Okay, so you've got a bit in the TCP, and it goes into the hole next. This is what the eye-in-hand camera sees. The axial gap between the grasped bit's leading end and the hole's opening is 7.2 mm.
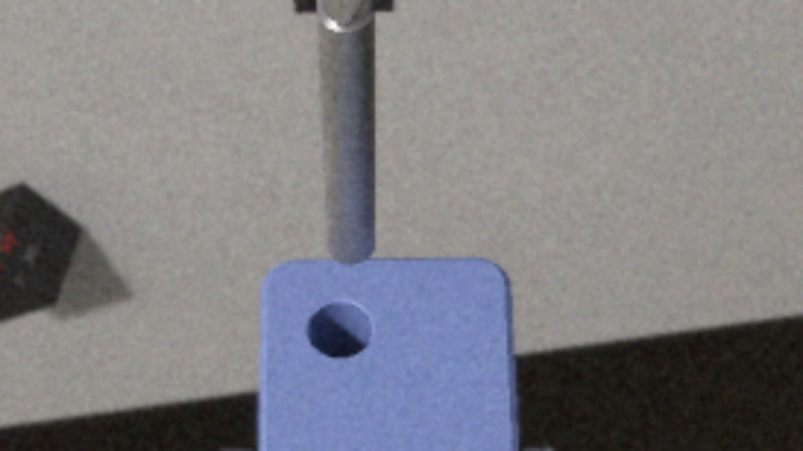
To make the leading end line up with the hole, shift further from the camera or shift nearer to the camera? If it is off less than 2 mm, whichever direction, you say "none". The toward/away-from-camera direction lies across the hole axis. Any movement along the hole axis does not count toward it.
Nearer

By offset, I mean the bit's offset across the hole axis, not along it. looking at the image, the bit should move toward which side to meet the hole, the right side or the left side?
the left side

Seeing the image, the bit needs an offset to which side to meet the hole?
The left
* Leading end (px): (351, 246)
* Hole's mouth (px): (340, 328)
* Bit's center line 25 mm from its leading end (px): (346, 46)
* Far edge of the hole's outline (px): (339, 301)
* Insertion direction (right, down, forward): [0.01, 0.38, 0.93]
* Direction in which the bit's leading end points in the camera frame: [0.01, 0.38, 0.93]
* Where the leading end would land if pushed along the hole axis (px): (352, 293)
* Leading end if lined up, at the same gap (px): (338, 282)
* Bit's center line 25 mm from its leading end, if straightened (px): (346, 46)
